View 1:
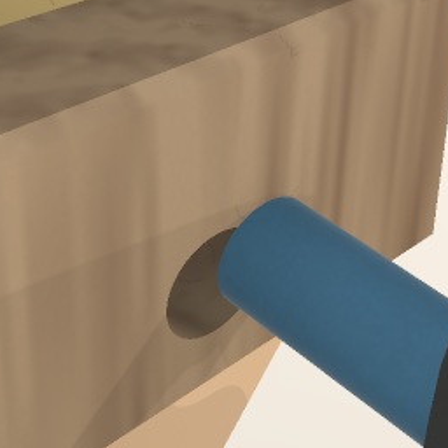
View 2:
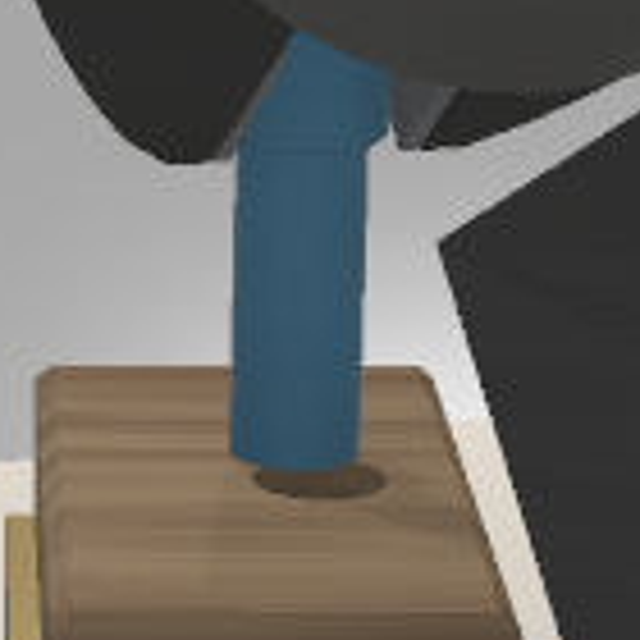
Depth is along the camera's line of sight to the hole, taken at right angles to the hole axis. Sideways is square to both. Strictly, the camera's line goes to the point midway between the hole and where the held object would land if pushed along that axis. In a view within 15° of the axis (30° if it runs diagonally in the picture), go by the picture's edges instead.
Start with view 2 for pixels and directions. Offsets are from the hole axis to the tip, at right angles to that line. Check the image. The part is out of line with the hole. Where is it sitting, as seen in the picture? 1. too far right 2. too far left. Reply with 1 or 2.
2

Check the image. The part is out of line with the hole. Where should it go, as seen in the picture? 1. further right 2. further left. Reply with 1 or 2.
1

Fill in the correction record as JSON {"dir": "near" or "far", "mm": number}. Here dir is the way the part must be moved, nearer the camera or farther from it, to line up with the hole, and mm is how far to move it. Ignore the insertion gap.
{"dir": "near", "mm": 5}
